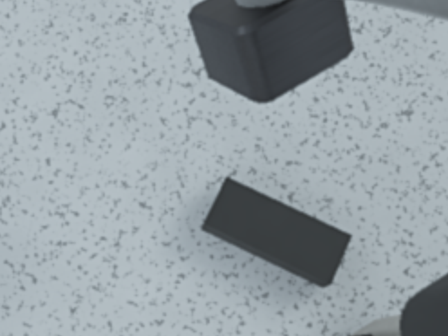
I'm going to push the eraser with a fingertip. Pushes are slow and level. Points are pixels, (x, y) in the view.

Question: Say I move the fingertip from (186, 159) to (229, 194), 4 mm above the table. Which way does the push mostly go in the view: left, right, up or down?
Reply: right

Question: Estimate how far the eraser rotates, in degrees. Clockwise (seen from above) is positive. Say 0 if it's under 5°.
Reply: 0
